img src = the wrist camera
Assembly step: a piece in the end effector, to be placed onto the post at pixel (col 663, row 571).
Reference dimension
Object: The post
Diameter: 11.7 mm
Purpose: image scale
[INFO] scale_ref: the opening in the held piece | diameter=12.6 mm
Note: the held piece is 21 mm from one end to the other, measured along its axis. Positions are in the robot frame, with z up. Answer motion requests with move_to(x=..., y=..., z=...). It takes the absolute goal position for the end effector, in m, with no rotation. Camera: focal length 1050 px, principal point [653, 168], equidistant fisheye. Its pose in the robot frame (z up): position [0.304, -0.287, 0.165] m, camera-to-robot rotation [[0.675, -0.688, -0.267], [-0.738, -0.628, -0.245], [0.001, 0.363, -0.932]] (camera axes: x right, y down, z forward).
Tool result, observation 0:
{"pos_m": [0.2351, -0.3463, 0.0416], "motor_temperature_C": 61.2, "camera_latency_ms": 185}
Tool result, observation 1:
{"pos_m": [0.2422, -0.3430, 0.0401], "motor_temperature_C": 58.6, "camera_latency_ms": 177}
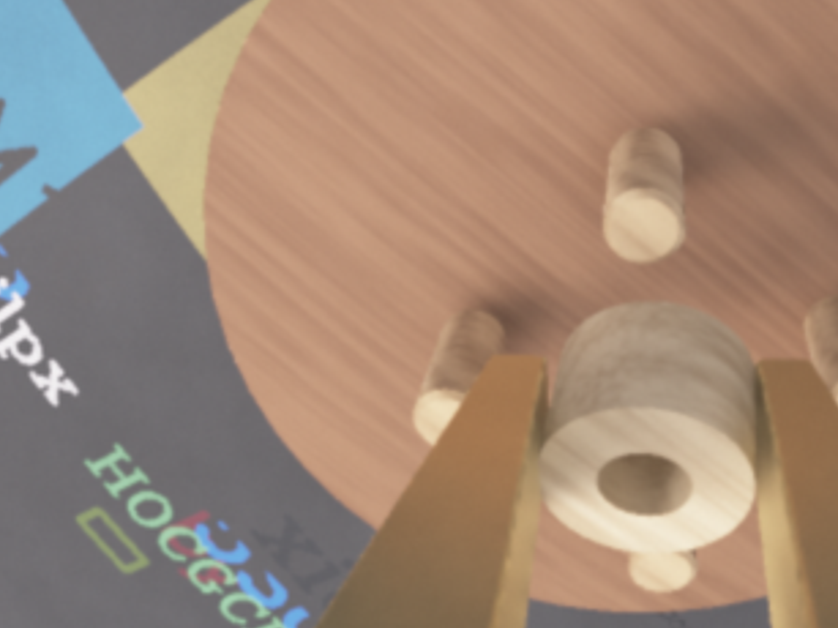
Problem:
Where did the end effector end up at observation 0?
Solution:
[0.2351, -0.3463, 0.0416]
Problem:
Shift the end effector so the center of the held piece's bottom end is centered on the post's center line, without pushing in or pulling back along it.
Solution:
move_to(x=0.2109, y=-0.3732, z=0.0401)
